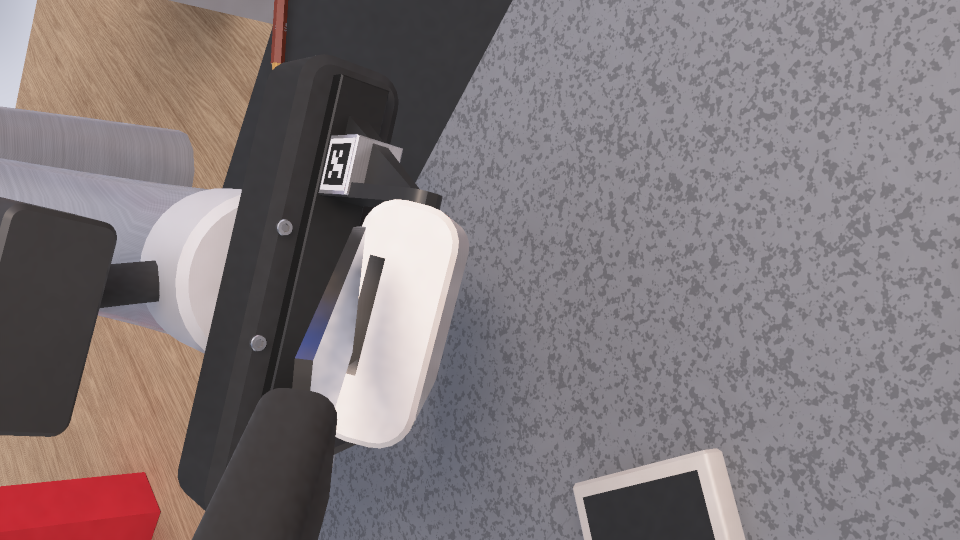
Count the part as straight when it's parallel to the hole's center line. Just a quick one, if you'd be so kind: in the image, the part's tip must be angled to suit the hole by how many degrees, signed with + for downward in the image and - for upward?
+18°
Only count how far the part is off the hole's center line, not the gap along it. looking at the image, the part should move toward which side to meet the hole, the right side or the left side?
the left side
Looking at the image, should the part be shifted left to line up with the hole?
Yes
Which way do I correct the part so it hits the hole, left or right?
left
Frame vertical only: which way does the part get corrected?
Toward the bottom
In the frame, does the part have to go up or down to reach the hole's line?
It has to go down in the frame.
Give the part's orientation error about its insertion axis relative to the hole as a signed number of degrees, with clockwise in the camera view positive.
-6°
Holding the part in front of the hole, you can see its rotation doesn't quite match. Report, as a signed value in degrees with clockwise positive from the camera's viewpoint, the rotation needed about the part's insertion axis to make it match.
+6 degrees
